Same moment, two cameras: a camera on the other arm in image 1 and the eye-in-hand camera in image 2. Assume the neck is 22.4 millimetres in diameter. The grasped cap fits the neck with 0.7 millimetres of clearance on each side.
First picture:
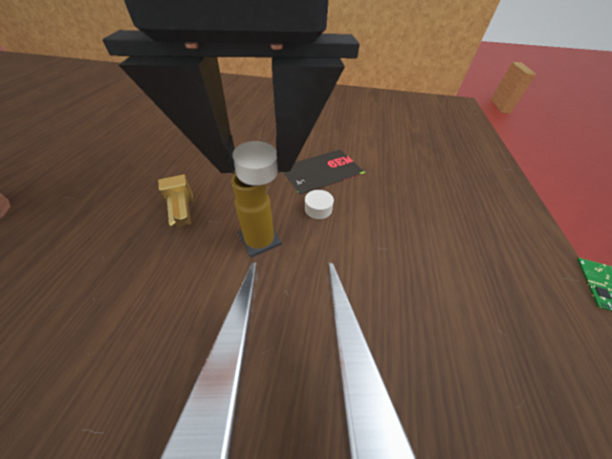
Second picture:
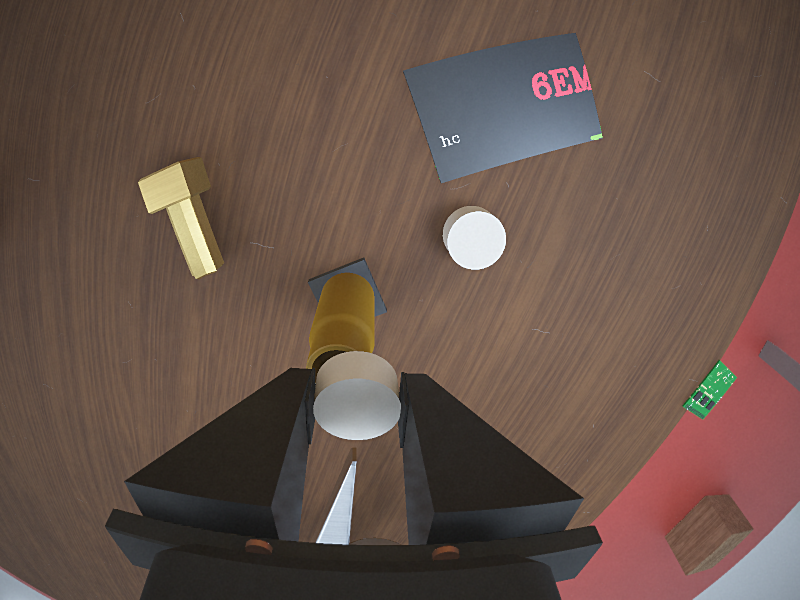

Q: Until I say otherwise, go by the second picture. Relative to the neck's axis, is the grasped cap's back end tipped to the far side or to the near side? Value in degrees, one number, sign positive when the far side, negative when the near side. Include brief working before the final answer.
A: Leading end at (356,383)
10 mm back along its center line: (357,404)
If it were straight, that would be at (355,402)
The difference has a component of 2.0 px to the far side
At about 2.45 px/mm, that's 2.0 / 2.45 = 0.8 mm
Its back end leans asin(0.8 / 10) = 5° that way, so its leading end points to the near side
=> 5
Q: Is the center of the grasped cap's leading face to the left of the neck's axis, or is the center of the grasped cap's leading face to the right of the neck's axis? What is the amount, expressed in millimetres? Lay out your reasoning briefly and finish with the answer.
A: Leading end at (356,383), neck at (337,372)
Gap along the axis ≈ 5.9 mm
Pushed straight on, it lands at (357,372)
Its miss has a component of 19.4 px right
Scale that way ≈ 2.9 px/mm
Offset = 19.4 / 2.9 = 6.7 mm
=> 6.7 mm right
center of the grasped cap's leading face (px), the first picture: (257,171)
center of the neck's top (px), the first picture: (248,178)
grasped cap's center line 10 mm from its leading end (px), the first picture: (255,158)
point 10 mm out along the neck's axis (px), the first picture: (245,166)
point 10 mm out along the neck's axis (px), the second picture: (335,390)
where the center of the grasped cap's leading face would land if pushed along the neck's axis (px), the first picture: (258,178)
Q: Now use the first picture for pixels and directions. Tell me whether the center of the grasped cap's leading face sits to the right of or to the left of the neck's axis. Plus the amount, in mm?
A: 6.7 mm right
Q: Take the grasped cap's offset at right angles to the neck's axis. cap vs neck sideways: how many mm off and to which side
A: 6.7 mm, right
